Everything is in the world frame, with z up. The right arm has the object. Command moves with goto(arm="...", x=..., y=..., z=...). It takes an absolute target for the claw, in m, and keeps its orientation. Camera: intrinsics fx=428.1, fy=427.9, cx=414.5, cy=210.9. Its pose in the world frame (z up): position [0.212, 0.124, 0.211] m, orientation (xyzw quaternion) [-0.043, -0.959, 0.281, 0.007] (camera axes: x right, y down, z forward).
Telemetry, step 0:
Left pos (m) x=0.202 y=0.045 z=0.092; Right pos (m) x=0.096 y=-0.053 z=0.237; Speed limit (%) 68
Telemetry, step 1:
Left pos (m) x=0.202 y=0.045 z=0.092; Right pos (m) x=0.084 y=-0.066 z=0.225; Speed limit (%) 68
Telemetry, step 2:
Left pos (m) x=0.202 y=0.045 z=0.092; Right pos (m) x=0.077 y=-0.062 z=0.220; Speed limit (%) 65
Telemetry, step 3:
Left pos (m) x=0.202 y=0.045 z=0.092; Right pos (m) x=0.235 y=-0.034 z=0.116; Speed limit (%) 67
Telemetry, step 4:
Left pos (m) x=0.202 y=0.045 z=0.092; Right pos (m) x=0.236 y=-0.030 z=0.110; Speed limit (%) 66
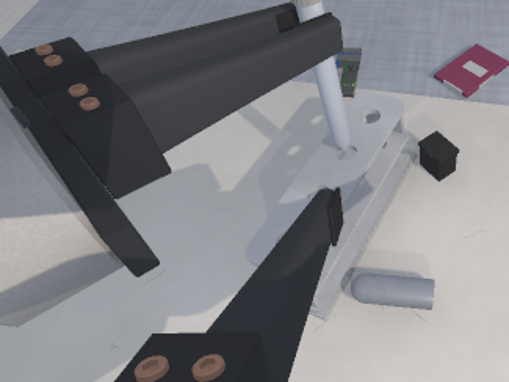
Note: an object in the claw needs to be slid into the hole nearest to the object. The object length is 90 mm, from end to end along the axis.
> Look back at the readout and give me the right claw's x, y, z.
x=0.236 y=-0.030 z=0.110

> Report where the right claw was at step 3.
x=0.235 y=-0.034 z=0.116

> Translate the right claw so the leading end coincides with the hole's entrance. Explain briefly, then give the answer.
Now at x=0.236 y=-0.030 z=0.110
Move by x=-0.001 y=0.001 z=-0.001
x: 0.236 - 0.001 = 0.235
y: -0.030 + 0.001 = -0.029
z: 0.110 - 0.001 = 0.109
Answer: goto(arm="right", x=0.235, y=-0.029, z=0.109)
